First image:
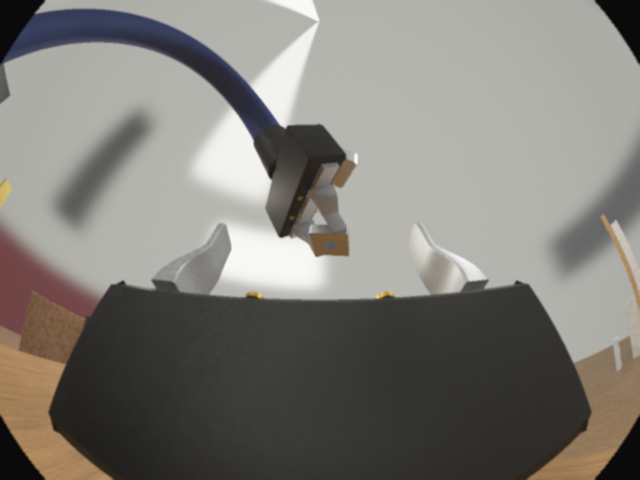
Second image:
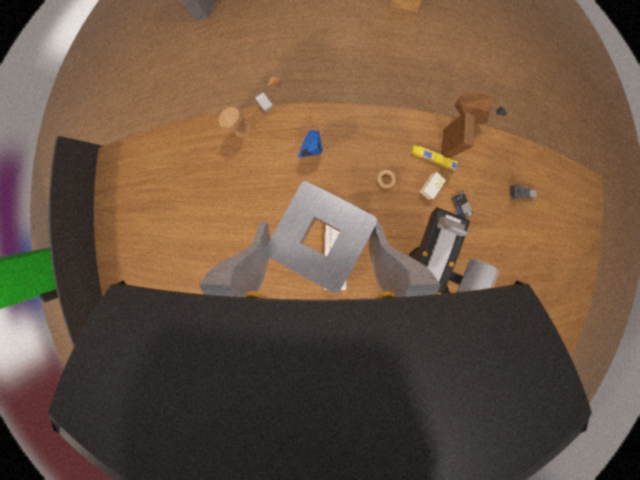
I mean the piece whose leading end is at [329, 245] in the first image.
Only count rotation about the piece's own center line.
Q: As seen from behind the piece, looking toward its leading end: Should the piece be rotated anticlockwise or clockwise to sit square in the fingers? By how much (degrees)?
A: anticlockwise, 28 degrees

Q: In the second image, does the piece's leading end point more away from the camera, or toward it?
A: away
